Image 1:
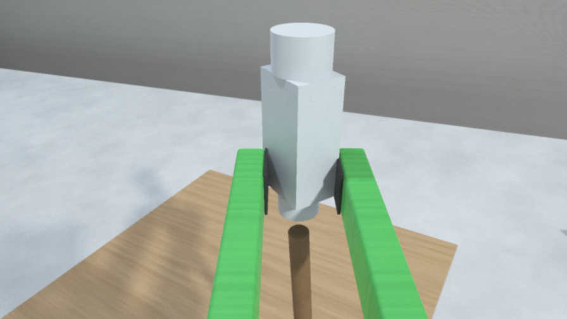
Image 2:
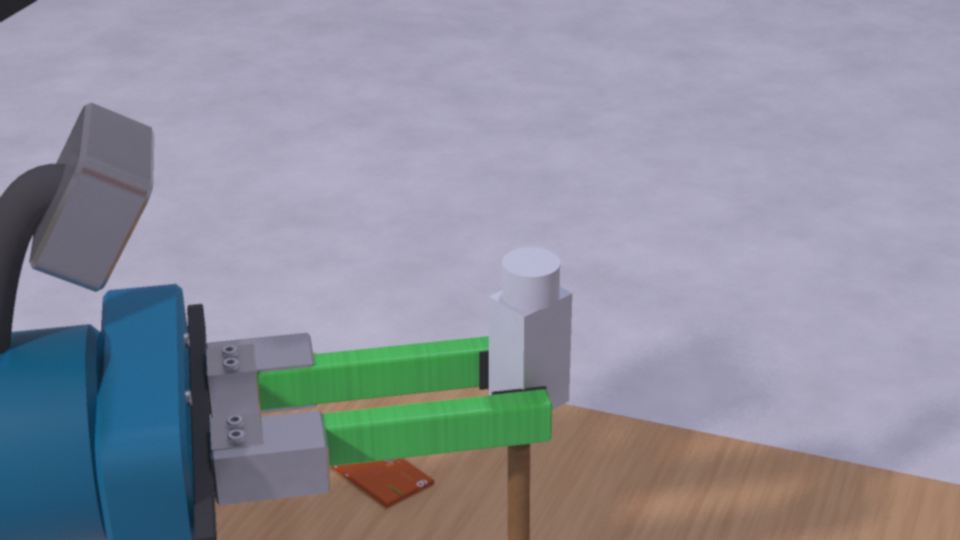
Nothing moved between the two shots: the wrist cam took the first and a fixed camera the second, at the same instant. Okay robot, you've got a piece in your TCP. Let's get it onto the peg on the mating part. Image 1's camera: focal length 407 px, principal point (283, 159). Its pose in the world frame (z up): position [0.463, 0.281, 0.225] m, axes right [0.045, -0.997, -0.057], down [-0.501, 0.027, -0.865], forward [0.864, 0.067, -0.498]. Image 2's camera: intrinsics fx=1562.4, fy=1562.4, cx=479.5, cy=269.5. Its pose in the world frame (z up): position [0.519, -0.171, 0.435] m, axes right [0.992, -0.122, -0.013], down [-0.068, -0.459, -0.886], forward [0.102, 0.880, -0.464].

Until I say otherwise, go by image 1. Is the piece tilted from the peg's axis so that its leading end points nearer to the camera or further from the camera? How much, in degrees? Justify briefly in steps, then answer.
If it were straight, the piece would be seen about 53° from end-on
It's seen about 53° from end-on
Its top leans 53 - 53 = 0°
Final answer: 0°
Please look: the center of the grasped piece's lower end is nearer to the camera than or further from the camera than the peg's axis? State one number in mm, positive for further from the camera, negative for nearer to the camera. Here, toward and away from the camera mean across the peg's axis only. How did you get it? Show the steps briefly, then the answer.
Image 1: leading end at (298, 209), peg at (298, 229)
Image 2: leading end at (528, 425), peg at (518, 442)
Let g be the gap along the axis, d the offset away from image 1's camera, and s the offset to the right in image 1
s ≈ 0.3 mm
In image 1 it looks 7.7 mm out along the axis: 0.77 g + 0.64 d = 7.7
In image 2 it looks 3.6 mm across the axis (right is positive): 0.98 d + 0.19 s = 3.6
Solving: g = 7.0 mm, d = 3.6 mm
Final answer: 3.6
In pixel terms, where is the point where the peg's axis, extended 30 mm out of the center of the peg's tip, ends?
(295, 162)
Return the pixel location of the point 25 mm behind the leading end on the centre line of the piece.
(299, 151)
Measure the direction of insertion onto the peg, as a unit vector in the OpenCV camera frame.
[0.06, 0.87, 0.50]
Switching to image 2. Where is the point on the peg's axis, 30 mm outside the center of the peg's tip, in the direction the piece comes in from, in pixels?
(518, 370)
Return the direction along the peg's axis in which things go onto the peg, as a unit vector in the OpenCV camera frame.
[0.01, 0.89, 0.46]
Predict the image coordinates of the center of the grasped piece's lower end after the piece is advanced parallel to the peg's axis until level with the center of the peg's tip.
(528, 442)
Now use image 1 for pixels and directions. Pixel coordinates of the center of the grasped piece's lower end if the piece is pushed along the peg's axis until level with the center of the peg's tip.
(299, 223)
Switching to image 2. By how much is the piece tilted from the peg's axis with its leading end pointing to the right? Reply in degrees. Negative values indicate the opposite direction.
-1
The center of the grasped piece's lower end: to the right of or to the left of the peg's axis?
right
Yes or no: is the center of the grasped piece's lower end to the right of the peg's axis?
yes
